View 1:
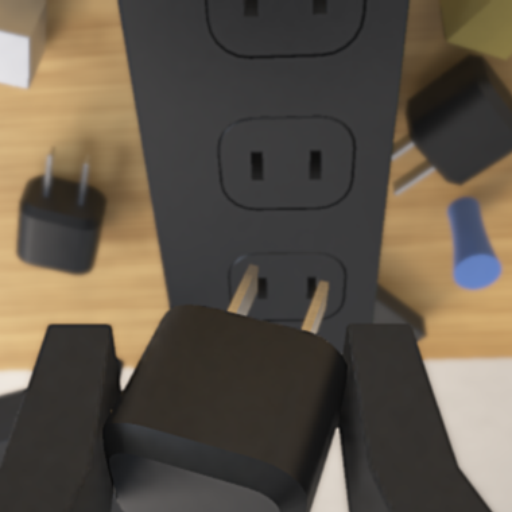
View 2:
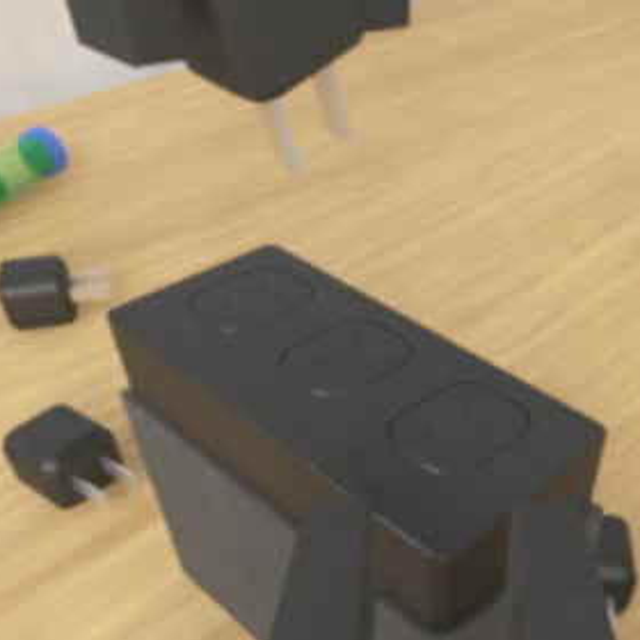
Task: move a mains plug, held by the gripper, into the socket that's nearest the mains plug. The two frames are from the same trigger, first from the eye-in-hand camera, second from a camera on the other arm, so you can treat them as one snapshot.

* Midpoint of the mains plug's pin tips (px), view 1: (288, 284)
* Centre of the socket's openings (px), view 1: (286, 165)
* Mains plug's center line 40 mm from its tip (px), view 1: (211, 468)
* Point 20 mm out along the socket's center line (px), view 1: (285, 224)
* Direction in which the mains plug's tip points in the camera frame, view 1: [0.33, -0.74, 0.58]
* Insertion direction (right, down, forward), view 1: [0.06, -0.76, 0.64]
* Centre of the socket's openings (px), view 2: (346, 355)
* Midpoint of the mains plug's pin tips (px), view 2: (315, 152)
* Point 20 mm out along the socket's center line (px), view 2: (340, 276)
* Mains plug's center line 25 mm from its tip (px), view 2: (271, 13)
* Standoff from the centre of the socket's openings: 43.6 mm
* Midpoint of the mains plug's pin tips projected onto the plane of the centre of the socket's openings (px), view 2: (334, 345)
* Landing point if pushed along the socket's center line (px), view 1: (289, 144)
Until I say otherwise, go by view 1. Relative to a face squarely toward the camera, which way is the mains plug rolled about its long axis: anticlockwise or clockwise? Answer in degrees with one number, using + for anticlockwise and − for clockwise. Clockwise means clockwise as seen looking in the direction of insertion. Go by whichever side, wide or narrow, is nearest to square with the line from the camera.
13
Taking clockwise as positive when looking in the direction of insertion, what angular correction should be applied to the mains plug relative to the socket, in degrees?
-3°
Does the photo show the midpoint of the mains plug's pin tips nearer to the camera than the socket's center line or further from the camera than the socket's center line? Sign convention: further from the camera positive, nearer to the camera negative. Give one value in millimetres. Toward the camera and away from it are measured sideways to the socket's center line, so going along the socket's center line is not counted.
-5.3
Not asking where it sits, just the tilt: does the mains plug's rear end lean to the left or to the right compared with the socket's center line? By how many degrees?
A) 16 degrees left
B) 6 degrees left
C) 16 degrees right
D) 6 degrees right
A
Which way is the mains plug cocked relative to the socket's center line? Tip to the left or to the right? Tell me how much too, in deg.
Right, 16 degrees
